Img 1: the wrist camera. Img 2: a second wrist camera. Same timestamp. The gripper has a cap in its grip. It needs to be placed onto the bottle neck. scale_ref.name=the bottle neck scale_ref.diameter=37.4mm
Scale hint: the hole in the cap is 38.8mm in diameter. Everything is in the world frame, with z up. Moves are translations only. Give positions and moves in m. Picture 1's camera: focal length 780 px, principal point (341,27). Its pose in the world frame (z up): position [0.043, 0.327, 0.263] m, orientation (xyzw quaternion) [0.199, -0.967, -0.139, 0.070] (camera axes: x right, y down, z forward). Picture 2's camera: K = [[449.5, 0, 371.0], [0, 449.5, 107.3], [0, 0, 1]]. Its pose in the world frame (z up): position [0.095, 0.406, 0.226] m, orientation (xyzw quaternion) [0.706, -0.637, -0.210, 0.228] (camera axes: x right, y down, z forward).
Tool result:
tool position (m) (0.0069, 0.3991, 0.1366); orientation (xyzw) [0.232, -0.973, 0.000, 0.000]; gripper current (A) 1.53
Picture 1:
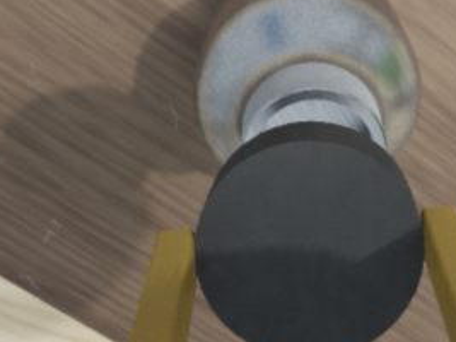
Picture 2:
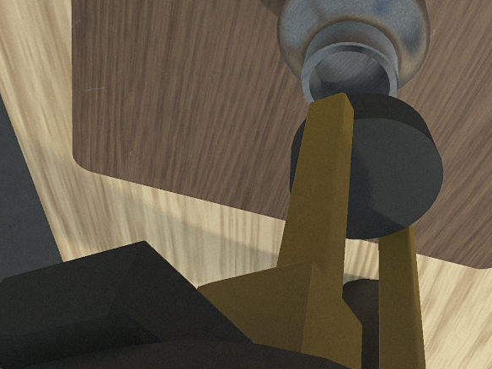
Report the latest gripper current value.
1.53 A

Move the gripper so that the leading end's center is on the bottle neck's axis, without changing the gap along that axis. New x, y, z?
(0.0016, 0.4045, 0.1366)
